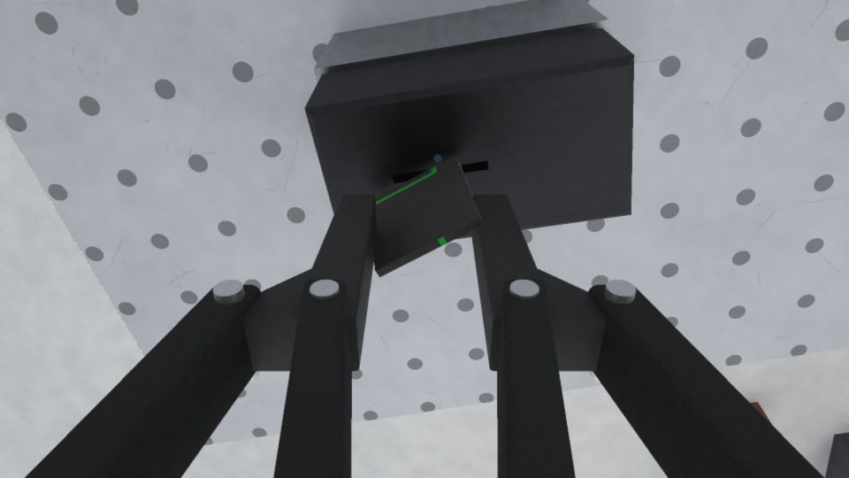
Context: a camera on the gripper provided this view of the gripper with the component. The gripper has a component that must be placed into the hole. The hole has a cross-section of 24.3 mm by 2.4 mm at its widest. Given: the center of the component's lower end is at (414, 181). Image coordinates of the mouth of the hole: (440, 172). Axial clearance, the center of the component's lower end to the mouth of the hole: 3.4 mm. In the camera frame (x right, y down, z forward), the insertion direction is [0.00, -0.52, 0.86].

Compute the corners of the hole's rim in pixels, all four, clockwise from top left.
(391, 175), (487, 160), (488, 169), (393, 183)
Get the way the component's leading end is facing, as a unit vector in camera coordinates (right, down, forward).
[-0.11, -0.50, 0.86]
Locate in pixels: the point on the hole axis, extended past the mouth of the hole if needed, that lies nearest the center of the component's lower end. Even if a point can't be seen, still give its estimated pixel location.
(440, 178)
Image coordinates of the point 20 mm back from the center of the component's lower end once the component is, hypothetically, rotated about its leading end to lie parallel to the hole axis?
(413, 221)
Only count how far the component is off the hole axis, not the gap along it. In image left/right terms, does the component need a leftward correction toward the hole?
No
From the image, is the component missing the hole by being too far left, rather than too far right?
Yes
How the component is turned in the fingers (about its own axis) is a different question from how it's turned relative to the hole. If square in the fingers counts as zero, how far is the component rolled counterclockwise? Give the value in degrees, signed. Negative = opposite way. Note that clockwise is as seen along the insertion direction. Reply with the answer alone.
28
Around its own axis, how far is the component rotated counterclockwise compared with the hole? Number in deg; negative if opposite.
18
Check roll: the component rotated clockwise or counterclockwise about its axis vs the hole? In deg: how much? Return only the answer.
counterclockwise, 18 degrees
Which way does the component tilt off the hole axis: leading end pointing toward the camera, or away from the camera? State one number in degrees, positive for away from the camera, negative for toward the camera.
1
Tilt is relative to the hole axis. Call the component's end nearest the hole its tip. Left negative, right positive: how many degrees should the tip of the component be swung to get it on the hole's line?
6°
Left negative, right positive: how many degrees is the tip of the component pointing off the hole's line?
-6°
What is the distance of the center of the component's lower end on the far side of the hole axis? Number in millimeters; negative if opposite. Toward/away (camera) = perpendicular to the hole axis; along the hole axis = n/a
1
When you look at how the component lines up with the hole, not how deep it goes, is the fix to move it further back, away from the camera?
No
